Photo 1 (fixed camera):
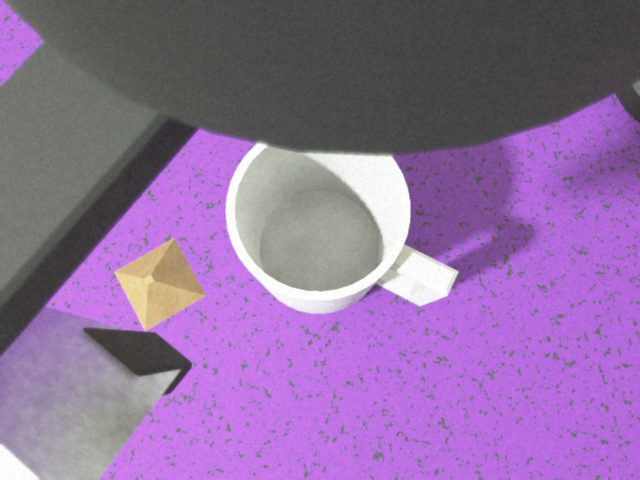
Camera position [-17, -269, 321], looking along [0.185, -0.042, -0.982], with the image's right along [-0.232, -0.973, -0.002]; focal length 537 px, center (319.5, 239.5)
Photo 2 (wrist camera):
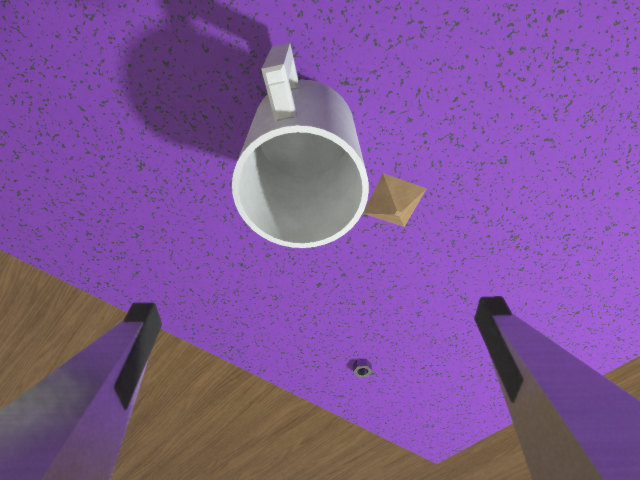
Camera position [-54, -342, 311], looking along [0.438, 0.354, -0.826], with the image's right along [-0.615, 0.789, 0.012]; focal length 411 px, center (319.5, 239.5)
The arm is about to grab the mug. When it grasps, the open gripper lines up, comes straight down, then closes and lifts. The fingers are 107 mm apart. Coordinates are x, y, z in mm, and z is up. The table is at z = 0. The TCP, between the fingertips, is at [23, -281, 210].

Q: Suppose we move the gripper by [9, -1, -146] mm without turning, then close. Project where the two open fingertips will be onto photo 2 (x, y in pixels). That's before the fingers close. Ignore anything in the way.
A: [222, 159] and [389, 156]

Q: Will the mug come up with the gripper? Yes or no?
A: Yes

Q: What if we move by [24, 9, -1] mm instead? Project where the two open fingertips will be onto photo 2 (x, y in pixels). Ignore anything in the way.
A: [154, 360] and [440, 354]

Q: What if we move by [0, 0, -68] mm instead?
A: [203, 211] and [429, 208]

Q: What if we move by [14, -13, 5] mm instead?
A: [99, 330] and [421, 324]
